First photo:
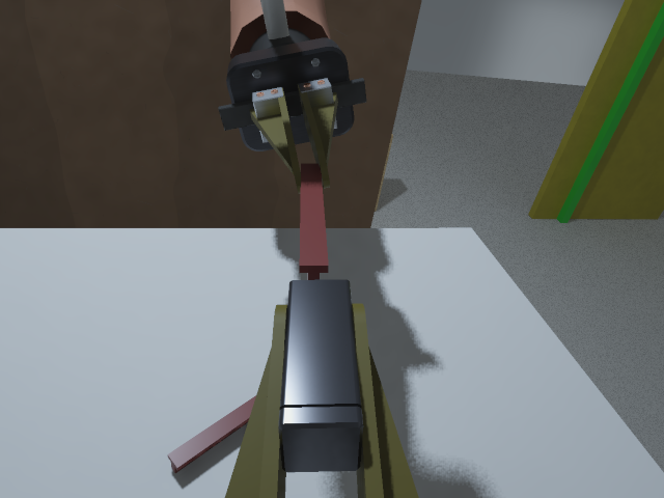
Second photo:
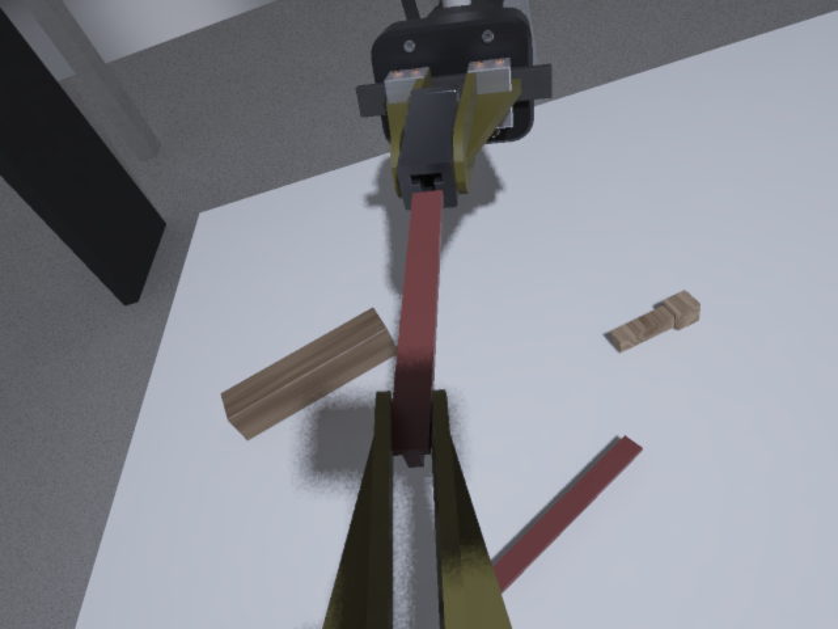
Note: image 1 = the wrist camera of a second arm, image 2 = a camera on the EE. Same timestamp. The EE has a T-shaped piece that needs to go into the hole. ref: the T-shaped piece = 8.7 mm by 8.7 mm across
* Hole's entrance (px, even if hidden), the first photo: (319, 302)
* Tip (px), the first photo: (313, 277)
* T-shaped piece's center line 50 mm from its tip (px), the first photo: (311, 203)
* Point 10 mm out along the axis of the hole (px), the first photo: (319, 281)
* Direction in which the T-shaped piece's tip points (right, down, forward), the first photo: [0.05, 0.53, -0.85]
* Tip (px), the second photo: (429, 203)
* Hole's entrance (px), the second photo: (427, 187)
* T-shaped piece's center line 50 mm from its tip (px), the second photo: (420, 340)
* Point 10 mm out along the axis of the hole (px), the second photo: (424, 208)
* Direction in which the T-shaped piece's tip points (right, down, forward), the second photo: [0.06, -0.78, 0.62]
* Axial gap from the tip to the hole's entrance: 9.8 mm
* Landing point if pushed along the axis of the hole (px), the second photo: (432, 182)
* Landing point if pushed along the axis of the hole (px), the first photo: (313, 298)
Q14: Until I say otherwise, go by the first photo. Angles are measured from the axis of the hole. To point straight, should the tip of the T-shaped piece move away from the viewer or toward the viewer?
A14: away
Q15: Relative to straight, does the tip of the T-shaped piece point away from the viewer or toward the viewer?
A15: toward
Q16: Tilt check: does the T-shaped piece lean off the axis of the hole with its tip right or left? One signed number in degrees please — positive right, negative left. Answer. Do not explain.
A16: 1
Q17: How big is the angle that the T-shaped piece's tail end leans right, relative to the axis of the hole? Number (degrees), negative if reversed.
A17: -1
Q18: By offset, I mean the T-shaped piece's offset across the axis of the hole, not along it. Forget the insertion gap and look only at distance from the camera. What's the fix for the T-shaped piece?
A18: Move it away from the camera.
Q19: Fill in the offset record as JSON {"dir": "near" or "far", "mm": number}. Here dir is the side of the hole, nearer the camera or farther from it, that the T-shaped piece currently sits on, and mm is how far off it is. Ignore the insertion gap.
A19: {"dir": "near", "mm": 1.6}
